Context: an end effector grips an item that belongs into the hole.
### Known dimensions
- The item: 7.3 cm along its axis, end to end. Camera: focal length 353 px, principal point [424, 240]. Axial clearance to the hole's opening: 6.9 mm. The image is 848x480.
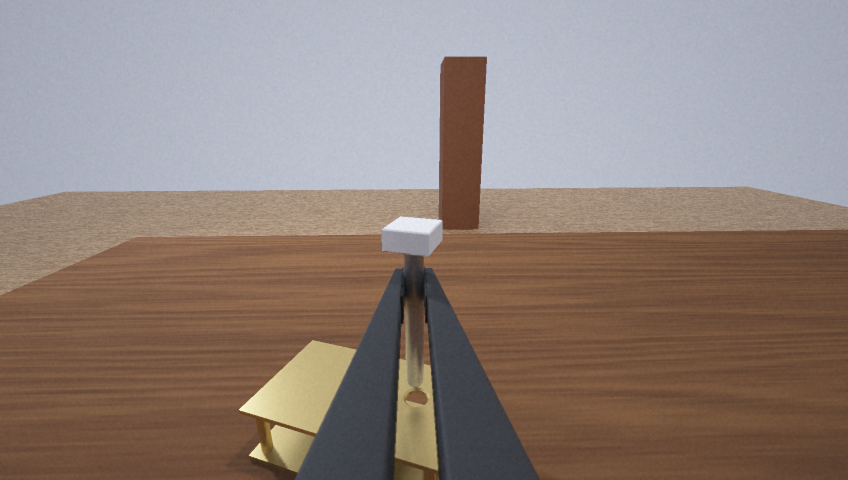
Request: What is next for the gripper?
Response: It's lined up and straight, so guide it straight in.
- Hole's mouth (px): [416, 396]
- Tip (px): [415, 385]
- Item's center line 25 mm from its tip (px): [414, 335]
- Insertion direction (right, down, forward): [0.00, 0.95, 0.33]
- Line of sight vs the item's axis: 49°
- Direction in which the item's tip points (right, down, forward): [0.00, 0.95, 0.33]
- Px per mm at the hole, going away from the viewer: 1.7
